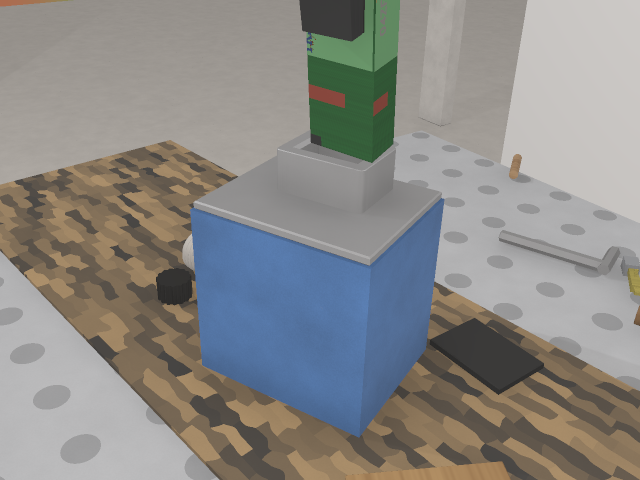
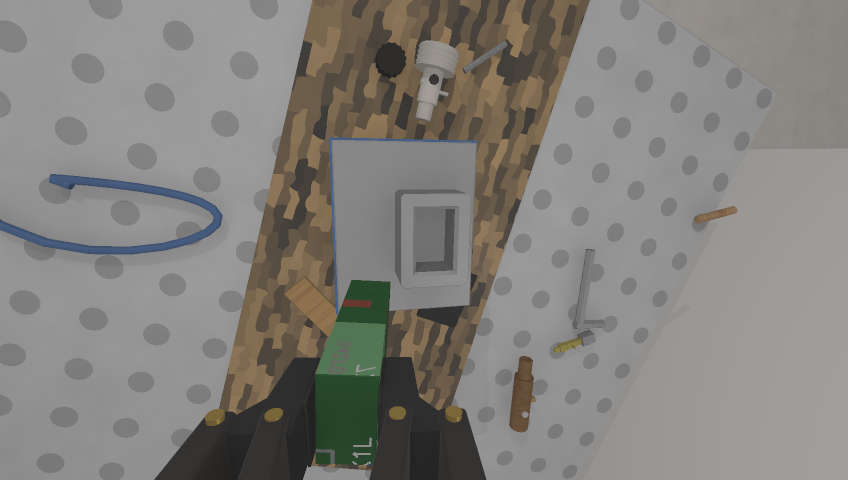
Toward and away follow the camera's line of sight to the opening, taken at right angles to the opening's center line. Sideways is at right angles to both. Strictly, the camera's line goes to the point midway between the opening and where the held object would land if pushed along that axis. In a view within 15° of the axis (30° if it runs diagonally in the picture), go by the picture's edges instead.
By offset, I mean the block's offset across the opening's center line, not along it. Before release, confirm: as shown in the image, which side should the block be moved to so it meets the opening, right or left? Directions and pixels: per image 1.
Left
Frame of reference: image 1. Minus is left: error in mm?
7.3 mm
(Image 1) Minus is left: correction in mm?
-7.3 mm
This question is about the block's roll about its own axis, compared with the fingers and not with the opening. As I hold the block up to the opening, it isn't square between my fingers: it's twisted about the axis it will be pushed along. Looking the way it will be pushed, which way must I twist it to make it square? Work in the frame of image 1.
Counterclockwise
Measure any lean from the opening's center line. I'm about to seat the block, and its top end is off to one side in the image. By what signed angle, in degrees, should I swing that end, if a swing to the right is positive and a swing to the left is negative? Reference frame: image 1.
2°
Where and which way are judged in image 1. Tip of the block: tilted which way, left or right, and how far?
2° to the right
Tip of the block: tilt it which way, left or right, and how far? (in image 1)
2° to the left
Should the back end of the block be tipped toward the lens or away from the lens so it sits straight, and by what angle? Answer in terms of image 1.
Away from the lens, 9°
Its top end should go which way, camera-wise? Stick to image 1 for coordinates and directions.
Away from the camera.
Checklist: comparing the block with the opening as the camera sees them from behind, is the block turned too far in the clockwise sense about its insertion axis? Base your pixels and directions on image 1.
Yes
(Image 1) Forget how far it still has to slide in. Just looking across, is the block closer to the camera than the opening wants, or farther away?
closer
